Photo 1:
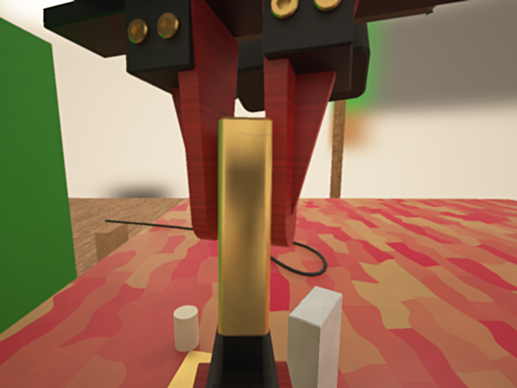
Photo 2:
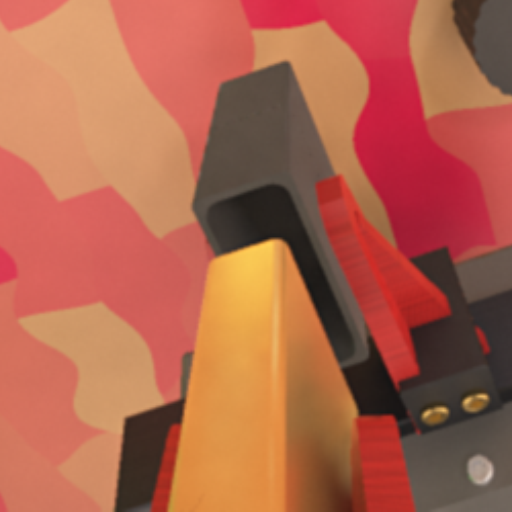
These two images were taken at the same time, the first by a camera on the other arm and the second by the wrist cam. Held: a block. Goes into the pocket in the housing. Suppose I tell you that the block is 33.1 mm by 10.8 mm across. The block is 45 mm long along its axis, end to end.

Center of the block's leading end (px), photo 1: [244, 301]
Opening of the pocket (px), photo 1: [243, 341]
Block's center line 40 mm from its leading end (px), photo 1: [246, 149]
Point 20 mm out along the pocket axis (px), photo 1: [243, 267]
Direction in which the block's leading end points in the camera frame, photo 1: [-0.01, 1.00, 0.06]
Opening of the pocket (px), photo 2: [284, 285]
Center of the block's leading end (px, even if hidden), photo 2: [286, 339]
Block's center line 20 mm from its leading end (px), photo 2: [286, 477]
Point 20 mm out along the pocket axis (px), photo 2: [283, 395]
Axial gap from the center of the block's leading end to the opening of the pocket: 10.9 mm
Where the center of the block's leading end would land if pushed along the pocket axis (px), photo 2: [287, 285]
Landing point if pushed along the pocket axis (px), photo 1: [244, 341]

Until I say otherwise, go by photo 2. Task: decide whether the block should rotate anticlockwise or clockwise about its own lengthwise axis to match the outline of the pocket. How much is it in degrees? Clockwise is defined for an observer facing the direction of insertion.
Anticlockwise, 1°

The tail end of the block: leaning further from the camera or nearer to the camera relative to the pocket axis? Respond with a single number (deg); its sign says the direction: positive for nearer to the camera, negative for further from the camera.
0

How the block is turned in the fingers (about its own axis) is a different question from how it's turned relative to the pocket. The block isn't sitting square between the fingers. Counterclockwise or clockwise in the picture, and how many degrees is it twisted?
Counterclockwise, 20°

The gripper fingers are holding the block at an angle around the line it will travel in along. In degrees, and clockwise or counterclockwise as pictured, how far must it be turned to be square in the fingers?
20 degrees, clockwise
